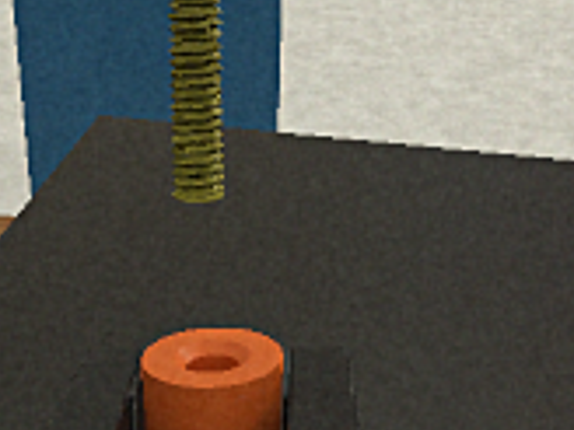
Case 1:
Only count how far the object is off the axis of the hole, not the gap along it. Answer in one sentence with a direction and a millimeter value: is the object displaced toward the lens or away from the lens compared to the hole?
It is displaced 2.9 mm toward the lens.
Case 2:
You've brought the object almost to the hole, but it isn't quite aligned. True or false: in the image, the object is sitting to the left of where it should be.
True
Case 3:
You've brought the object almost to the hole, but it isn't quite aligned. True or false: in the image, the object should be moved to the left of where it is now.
False
